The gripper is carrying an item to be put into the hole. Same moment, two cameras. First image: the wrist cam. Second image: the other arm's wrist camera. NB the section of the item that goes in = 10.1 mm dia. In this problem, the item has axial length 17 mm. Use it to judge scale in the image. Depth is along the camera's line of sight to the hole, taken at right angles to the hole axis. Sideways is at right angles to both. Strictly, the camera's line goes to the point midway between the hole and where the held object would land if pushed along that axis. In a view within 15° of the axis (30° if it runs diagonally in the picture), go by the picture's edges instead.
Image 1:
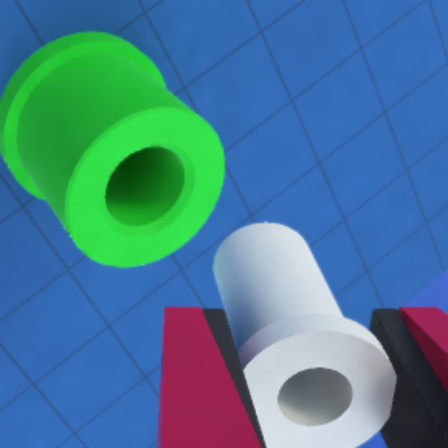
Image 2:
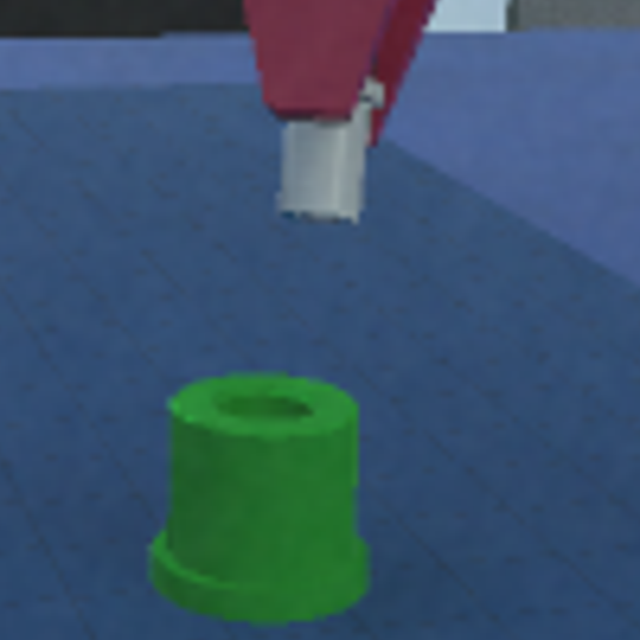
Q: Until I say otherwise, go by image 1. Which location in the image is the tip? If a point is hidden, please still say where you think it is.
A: (261, 264)

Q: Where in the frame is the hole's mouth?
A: (149, 190)

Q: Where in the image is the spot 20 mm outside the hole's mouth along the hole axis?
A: (234, 283)

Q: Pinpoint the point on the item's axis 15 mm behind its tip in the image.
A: (307, 377)

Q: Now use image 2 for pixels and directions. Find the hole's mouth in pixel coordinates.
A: (265, 402)

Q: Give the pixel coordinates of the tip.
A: (318, 218)

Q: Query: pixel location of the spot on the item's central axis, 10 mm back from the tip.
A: (326, 139)

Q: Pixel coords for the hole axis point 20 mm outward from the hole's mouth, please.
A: (269, 250)

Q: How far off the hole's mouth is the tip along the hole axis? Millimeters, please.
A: 24.6 mm

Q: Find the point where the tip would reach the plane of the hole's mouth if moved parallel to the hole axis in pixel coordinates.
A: (311, 406)

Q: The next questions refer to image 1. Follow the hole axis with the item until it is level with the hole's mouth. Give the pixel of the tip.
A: (149, 151)

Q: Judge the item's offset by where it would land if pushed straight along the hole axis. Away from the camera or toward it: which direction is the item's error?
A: Toward the camera.

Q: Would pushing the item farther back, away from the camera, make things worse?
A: No

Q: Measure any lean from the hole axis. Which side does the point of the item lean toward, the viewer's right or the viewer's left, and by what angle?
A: The viewer's right, 16°

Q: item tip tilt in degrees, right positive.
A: 16
